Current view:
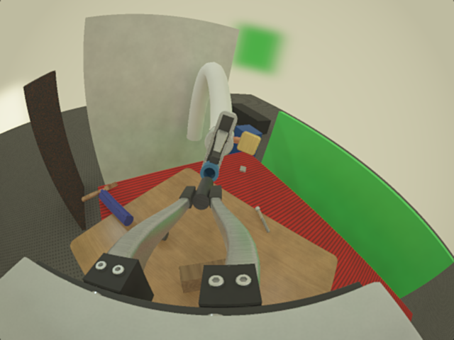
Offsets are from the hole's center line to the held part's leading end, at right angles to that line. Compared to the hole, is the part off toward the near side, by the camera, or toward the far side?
Toward the far side, 3.5 mm.

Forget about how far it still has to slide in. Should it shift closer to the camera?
Yes

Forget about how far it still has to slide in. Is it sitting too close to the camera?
No
